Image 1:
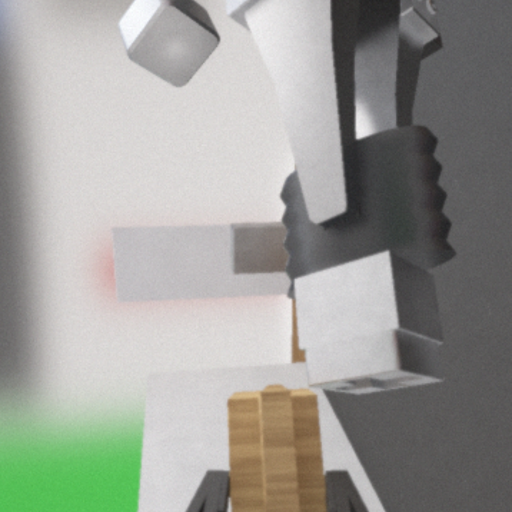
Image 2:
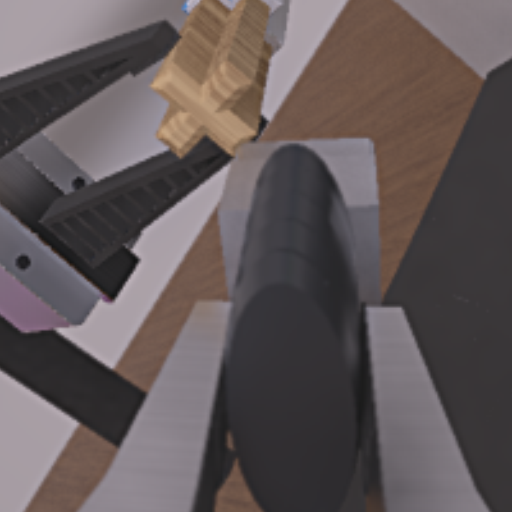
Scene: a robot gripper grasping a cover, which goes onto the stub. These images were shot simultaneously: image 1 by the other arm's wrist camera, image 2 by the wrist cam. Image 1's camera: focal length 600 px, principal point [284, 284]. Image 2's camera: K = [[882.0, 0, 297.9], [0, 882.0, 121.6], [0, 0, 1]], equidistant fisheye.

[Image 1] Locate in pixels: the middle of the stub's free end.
[271, 391]

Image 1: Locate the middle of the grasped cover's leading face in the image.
[376, 383]

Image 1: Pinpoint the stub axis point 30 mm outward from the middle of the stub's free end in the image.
[263, 276]

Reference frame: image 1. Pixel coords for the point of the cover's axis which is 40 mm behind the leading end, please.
[360, 236]

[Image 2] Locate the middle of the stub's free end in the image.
[202, 114]

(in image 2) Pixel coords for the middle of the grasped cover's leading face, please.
[309, 200]

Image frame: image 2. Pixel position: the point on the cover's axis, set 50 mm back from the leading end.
[297, 361]

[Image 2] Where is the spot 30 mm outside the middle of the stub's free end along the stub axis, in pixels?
[178, 183]

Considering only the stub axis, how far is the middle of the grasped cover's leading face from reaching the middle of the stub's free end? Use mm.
1 mm

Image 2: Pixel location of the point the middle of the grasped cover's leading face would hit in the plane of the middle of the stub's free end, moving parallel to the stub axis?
[309, 198]

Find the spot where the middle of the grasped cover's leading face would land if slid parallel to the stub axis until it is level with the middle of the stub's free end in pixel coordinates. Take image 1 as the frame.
[377, 386]

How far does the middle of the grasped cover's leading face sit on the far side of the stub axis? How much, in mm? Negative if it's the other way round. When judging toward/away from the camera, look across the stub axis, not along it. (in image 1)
+6

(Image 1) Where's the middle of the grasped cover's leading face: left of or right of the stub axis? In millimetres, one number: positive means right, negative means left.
+26

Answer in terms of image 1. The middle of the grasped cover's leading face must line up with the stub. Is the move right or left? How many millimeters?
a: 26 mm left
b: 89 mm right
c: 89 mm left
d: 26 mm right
a

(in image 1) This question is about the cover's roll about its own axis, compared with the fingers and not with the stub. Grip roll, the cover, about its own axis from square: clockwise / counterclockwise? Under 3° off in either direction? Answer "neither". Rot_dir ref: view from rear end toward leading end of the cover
counterclockwise

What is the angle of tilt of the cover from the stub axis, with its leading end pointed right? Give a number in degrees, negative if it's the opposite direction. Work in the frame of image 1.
0

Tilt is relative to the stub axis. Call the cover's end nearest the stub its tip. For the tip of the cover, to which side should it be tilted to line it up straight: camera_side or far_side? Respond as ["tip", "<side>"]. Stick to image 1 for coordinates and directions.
["tip", "camera_side"]
